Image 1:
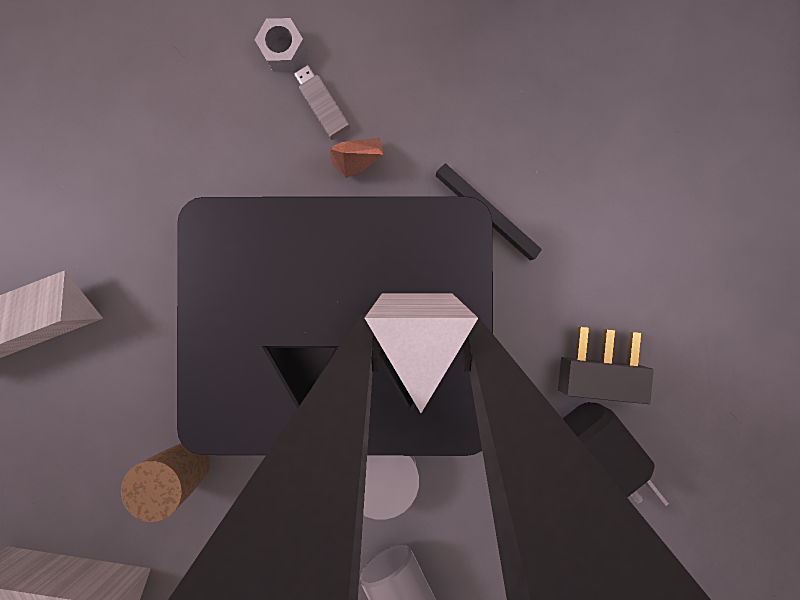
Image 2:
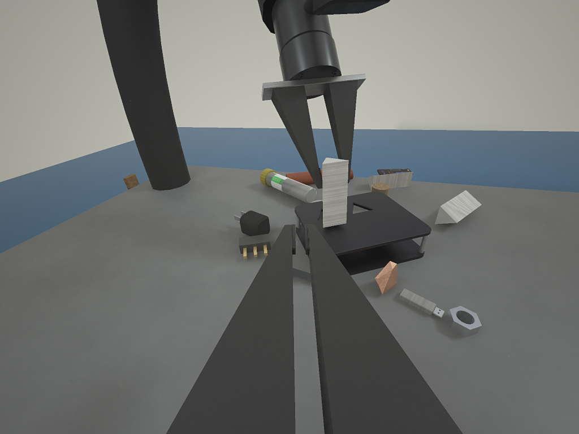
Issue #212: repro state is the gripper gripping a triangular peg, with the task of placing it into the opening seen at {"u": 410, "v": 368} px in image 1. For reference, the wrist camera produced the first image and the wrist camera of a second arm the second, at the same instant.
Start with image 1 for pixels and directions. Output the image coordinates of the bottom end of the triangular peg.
(417, 313)
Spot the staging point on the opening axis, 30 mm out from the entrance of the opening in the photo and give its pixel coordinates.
(411, 381)
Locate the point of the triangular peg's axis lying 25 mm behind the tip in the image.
(418, 322)
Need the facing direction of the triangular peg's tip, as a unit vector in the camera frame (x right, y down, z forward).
[0.02, -0.10, 0.99]
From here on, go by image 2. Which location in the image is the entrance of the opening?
(326, 214)
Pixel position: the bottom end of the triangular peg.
(331, 222)
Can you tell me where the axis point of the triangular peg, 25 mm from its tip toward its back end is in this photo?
(332, 201)
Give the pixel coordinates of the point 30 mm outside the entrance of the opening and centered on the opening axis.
(327, 192)
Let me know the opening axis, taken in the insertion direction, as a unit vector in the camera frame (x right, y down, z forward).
[0.06, 0.85, 0.53]
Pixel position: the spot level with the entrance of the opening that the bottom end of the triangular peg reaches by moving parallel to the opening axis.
(331, 224)
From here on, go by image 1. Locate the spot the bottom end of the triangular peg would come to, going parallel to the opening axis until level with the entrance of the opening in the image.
(416, 313)
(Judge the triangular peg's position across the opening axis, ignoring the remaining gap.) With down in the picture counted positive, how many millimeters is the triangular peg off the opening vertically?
-22.2 mm
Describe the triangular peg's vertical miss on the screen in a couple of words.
Too far up
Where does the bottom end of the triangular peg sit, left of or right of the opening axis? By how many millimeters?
right, 2.5 mm
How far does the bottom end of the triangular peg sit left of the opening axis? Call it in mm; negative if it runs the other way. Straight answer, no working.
-2.5
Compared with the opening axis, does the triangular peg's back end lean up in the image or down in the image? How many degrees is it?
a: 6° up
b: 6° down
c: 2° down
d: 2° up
b
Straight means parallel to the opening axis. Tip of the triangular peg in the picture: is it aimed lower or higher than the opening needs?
higher
